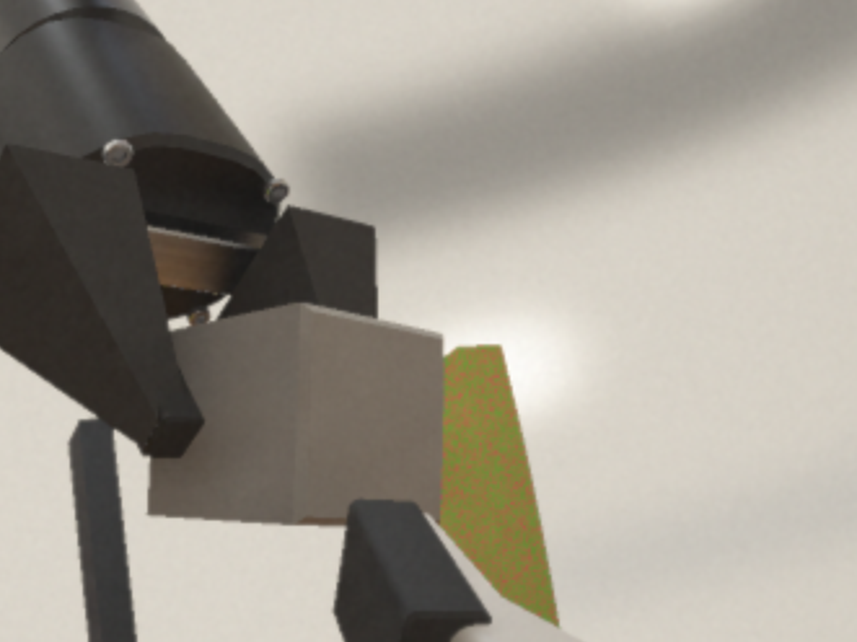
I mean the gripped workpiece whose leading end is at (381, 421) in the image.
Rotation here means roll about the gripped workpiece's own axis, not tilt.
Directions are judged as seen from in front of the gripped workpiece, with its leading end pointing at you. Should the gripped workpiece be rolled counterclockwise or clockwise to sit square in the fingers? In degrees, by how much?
2 degrees counterclockwise
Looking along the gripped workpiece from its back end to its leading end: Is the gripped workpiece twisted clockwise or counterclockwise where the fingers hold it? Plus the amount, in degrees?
2 degrees counterclockwise
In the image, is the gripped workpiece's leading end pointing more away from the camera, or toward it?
toward
